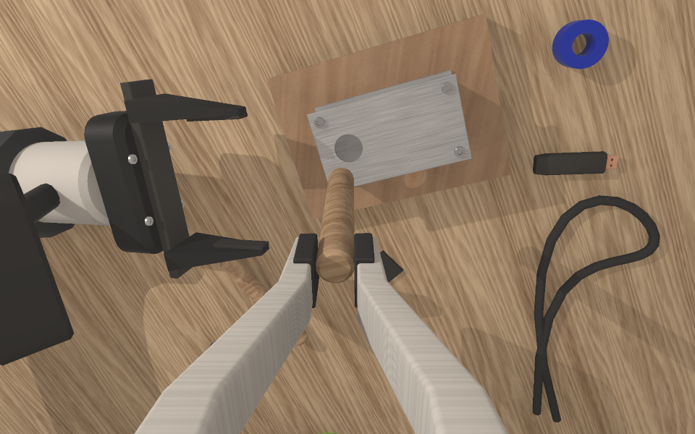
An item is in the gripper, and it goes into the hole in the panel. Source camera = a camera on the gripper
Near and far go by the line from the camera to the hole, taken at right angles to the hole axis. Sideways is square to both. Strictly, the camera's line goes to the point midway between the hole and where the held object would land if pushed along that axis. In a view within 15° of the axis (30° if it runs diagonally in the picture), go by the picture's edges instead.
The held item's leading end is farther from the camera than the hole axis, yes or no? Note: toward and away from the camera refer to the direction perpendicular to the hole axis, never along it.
yes
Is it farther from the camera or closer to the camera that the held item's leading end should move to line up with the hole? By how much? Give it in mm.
7.6 mm closer
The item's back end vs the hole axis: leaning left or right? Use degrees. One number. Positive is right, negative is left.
6
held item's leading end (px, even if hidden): (341, 178)
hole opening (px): (348, 148)
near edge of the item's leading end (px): (345, 170)
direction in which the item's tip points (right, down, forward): [0.01, -0.41, 0.91]
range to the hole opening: 24.3 cm
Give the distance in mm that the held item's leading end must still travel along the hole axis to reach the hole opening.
Can't tell exactly from nearly end-on: probably 17 to 42 mm. A side view would help.
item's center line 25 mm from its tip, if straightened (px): (334, 196)
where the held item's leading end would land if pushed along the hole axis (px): (347, 162)
